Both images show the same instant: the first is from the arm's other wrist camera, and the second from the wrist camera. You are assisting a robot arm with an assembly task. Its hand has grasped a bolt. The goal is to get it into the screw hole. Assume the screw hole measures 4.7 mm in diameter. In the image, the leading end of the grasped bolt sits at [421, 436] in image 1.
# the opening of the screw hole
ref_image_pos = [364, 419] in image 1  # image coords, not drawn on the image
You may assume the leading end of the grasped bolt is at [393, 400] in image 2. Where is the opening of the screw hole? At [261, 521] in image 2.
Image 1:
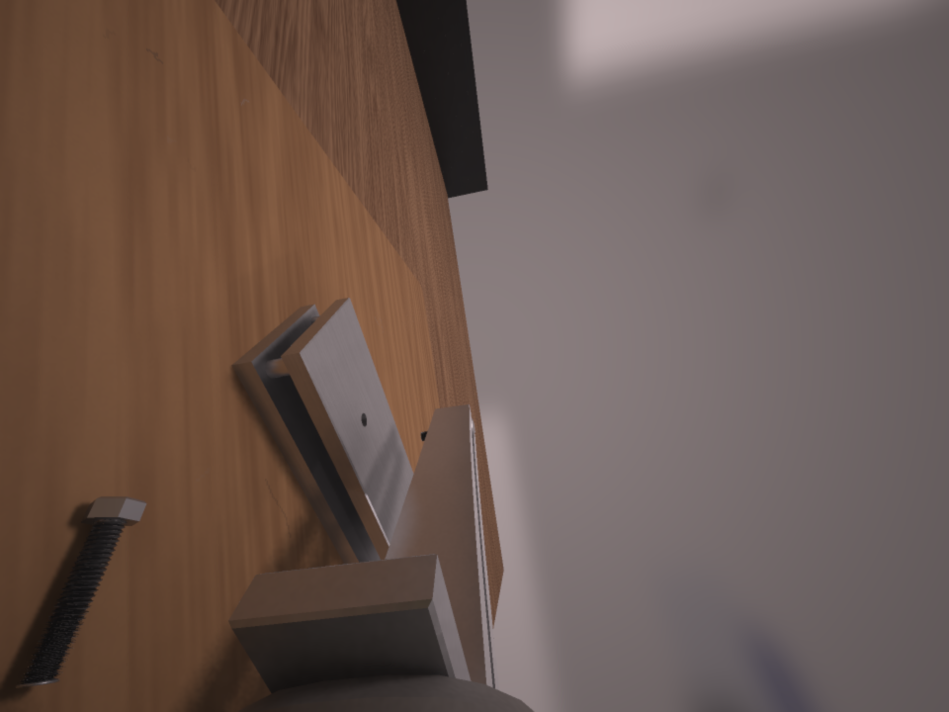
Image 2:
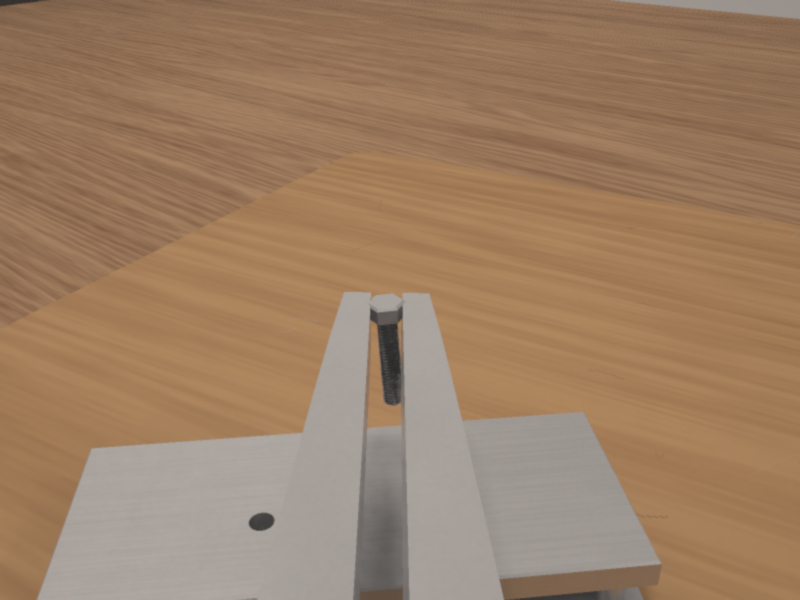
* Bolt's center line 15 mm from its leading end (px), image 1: [457, 429]
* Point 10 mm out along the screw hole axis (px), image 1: [392, 415]
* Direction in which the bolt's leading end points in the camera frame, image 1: [-0.97, 0.22, 0.09]
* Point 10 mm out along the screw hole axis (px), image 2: [256, 478]
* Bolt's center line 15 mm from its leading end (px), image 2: [388, 334]
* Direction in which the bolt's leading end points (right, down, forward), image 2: [0.06, 0.88, 0.47]
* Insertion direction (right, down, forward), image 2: [0.01, 0.88, 0.47]
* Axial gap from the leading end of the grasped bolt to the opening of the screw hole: 11.3 mm
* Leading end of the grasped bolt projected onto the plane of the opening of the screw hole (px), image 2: [394, 446]
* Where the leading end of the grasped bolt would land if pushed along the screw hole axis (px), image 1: [395, 441]

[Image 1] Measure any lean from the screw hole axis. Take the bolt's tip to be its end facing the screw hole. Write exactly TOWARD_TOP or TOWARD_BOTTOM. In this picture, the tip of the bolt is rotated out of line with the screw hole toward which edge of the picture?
TOWARD_BOTTOM

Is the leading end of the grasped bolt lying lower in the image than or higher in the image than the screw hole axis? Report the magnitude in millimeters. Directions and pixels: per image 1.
9.5 mm lower

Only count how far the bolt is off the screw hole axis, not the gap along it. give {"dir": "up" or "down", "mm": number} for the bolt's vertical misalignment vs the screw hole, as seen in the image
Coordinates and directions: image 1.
{"dir": "down", "mm": 9.5}

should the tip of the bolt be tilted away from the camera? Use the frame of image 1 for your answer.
no

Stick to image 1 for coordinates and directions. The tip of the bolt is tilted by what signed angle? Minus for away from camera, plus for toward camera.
-1.5°

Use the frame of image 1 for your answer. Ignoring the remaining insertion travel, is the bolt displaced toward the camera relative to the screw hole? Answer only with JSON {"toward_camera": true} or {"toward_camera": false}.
{"toward_camera": false}

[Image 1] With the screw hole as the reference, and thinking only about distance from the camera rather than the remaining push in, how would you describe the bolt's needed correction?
Closer to the camera

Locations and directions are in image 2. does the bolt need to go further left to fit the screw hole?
yes
